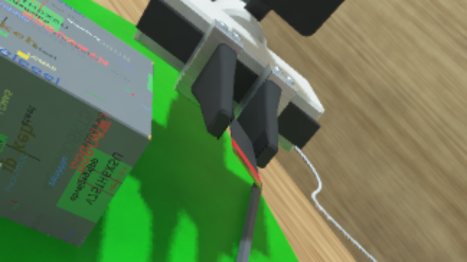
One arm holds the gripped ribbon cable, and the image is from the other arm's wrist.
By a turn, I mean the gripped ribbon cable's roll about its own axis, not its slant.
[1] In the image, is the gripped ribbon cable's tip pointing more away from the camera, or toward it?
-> toward

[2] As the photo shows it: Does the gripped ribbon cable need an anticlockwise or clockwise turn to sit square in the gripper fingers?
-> anticlockwise
